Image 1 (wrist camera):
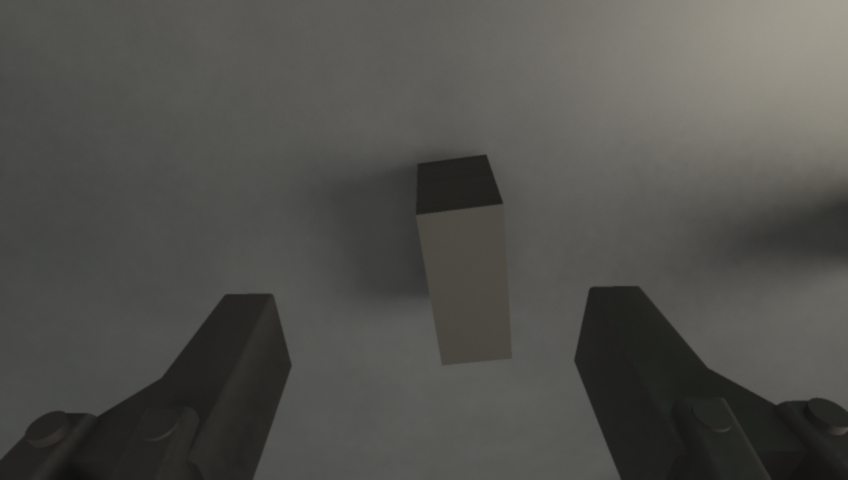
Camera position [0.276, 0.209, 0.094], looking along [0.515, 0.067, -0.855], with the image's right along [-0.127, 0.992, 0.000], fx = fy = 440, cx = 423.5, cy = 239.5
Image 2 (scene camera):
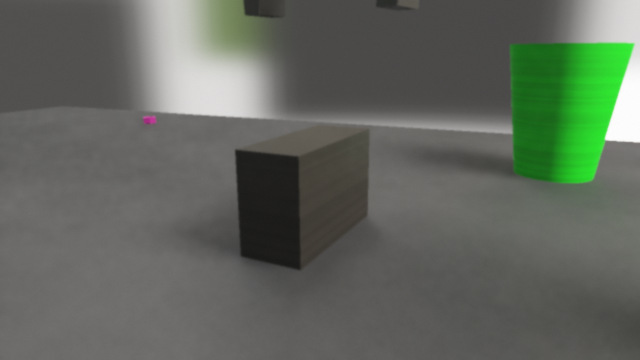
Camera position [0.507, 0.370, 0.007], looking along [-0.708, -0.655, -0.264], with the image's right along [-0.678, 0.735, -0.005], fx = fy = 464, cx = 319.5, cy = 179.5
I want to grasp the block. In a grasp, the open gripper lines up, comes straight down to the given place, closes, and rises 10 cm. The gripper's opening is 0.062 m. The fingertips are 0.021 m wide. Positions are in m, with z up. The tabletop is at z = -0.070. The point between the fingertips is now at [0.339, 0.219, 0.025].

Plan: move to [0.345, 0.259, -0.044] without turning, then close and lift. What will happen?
A finger hits the block on the way in.
